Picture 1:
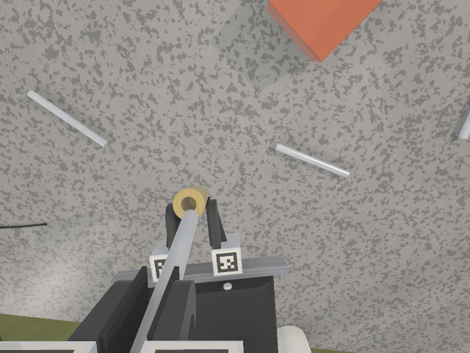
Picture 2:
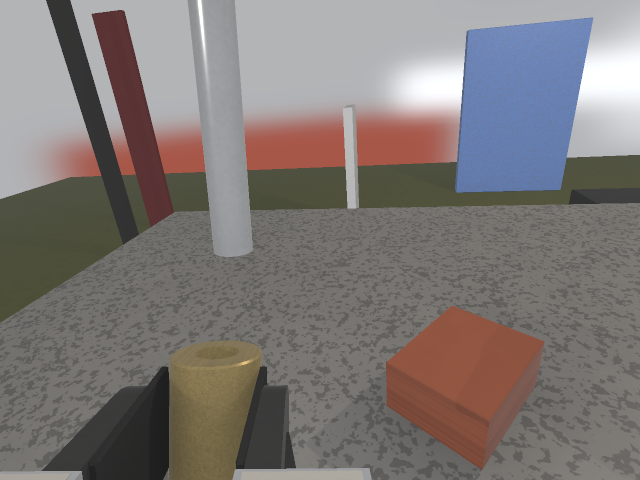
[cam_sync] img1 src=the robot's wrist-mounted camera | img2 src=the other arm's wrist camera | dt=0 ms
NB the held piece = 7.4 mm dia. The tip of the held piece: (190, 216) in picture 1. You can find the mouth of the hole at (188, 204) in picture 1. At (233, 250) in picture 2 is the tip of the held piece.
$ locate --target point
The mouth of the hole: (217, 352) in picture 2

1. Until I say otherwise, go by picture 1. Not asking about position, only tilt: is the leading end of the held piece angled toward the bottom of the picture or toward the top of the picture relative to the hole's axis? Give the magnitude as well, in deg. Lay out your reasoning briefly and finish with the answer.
Leading end at (190, 216)
30 mm back along its center line: (179, 252)
If it were straight, that would be at (179, 230)
The difference has a component of 23.3 px toward the bottom of the picture
At about 2.7 px/mm, that's 23.3 / 2.7 = 8.6 mm
Its rear end leans asin(8.6 / 30) = 17° that way, so its leading end points toward the top of the picture
Final answer: 17° up
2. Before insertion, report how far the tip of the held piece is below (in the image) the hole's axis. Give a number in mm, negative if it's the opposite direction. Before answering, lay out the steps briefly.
Leading end at (190, 216), hole at (188, 204)
Gap along the axis ≈ 20.9 mm
Pushed straight in, it lands at (196, 210)
Its miss has a component of 6.0 px toward the bottom of the picture
Scale that way ≈ 1.79 px/mm
Offset = 6.0 / 1.79 = 3.4 mm
Final answer: 3.4
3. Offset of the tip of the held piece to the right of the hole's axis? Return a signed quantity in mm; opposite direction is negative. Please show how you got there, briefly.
Leading end at (190, 216), hole at (188, 204)
Gap along the axis ≈ 20.9 mm
Pushed straight in, it lands at (196, 210)
Its miss has a component of 7.6 px right
Scale that way ≈ 1.8 px/mm
Offset = 7.6 / 1.8 = 4.2 mm
Final answer: 4.2
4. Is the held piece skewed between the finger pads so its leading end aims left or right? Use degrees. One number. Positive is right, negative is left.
0
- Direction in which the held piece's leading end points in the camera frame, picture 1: [-0.01, -0.30, 0.95]
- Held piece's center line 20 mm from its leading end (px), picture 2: (224, 144)
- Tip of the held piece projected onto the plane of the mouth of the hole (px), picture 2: (232, 358)
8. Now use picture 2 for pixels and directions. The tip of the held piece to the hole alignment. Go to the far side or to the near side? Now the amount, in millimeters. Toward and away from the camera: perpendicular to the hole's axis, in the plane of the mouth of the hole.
4.5 mm to the far side
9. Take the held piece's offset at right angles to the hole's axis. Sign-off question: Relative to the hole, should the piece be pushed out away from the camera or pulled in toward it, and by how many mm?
Out away from the camera, 4.5 mm
